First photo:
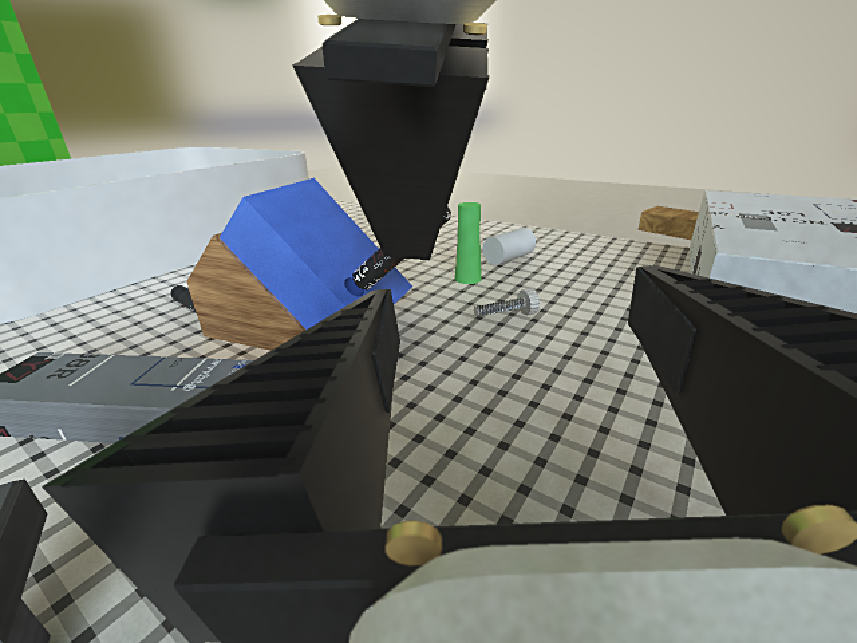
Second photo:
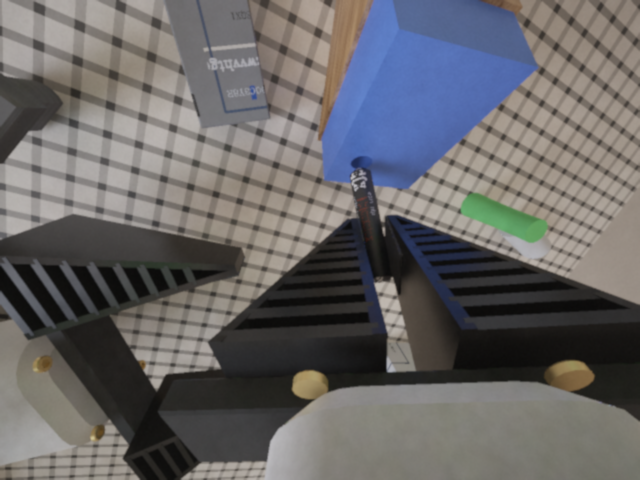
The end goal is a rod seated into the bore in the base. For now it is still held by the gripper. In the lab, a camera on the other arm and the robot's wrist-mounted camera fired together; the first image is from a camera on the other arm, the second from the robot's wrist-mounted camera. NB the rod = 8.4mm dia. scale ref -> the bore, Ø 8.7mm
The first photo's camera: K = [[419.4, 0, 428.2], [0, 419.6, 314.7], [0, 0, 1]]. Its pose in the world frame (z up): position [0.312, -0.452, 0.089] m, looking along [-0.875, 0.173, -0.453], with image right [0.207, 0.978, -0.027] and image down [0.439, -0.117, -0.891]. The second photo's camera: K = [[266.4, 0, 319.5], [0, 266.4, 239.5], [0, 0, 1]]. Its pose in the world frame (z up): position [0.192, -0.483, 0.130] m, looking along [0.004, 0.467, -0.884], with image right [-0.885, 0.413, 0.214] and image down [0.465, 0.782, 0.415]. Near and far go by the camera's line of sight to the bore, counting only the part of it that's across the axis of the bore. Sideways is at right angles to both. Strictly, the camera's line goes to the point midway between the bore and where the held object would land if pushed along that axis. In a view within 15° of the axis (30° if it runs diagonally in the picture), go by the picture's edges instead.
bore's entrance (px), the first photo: (354, 287)
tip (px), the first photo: (359, 282)
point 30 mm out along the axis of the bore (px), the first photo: (403, 237)
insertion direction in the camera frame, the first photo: [-0.64, 0.52, 0.56]
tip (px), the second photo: (359, 171)
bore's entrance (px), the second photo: (361, 162)
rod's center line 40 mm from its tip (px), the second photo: (379, 273)
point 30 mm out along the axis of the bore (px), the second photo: (369, 233)
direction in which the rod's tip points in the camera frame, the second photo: [-0.13, -0.95, 0.27]
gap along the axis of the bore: 4.2 mm
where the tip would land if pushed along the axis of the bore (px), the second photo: (358, 162)
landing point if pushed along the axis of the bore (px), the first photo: (353, 288)
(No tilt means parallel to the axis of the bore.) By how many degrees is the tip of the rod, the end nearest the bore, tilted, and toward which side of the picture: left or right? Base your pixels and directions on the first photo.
3° to the left
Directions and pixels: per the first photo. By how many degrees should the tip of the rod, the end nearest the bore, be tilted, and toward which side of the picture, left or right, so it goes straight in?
3° to the right
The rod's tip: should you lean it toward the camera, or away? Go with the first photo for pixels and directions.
away
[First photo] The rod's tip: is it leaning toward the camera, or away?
toward
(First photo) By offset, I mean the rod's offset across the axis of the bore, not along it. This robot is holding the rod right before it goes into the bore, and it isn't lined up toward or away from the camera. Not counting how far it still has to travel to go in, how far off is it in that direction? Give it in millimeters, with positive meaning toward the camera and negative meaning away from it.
+1.1 mm
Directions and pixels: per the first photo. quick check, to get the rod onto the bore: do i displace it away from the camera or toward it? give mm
away from the camera, 1.1 mm
